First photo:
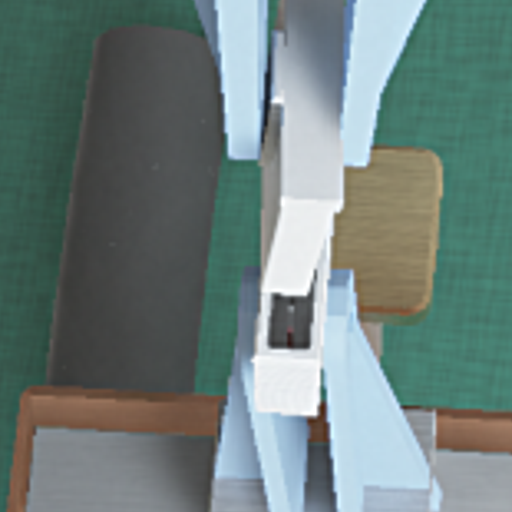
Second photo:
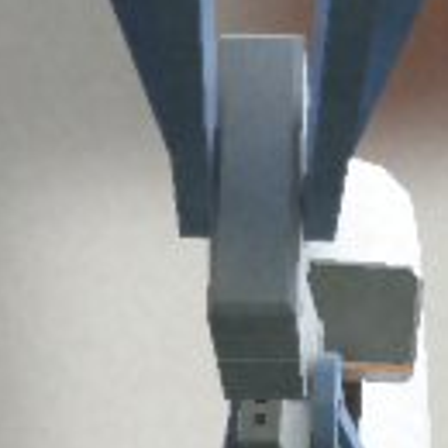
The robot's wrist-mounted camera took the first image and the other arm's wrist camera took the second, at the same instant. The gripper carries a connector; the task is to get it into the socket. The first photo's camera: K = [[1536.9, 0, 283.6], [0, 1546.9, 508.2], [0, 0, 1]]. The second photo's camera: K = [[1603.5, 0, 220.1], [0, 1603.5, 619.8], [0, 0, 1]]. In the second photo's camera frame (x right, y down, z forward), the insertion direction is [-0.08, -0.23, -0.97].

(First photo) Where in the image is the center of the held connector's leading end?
[285, 184]
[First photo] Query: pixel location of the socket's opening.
[296, 250]
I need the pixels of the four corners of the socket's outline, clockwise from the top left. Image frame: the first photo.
[282, 151], [325, 155], [310, 351], [265, 348]
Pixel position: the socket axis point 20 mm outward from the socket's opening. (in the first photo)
[298, 182]
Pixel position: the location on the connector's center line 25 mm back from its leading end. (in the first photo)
[312, 74]
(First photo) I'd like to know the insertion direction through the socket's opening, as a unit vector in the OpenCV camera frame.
[0.00, 0.23, 0.97]
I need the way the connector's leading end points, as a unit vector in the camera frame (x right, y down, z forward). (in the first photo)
[-0.11, 0.24, 0.97]
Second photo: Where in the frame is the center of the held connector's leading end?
[266, 340]
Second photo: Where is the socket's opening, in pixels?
[268, 274]
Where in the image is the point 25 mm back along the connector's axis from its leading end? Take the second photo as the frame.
[293, 413]
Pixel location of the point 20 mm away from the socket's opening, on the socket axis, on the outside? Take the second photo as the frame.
[276, 344]
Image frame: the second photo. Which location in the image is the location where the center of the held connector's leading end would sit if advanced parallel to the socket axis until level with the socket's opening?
[256, 263]
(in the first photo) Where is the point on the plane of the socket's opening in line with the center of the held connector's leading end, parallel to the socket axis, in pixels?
[284, 259]
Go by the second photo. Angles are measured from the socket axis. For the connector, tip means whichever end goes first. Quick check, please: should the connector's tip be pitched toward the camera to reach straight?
Yes
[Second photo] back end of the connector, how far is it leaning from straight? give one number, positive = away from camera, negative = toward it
-2°
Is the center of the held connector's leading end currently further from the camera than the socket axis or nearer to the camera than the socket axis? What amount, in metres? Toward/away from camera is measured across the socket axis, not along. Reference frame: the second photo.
Further, 0.0015 m
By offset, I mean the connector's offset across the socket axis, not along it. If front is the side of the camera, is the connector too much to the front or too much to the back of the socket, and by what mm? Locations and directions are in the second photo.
Too much to the back, 1.5 mm.
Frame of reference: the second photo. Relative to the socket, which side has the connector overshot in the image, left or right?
Left
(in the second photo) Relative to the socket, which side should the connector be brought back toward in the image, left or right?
Right
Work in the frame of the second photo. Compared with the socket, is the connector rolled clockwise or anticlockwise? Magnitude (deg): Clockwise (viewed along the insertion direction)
Anticlockwise, 3 deg
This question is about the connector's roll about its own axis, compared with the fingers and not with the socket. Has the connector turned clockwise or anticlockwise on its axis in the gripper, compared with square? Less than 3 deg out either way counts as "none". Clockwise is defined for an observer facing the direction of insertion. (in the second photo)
none
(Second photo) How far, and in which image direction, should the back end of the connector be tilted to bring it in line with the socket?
6° to the left
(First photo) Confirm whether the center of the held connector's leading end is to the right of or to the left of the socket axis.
Left
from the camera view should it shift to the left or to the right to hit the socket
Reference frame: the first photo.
to the right
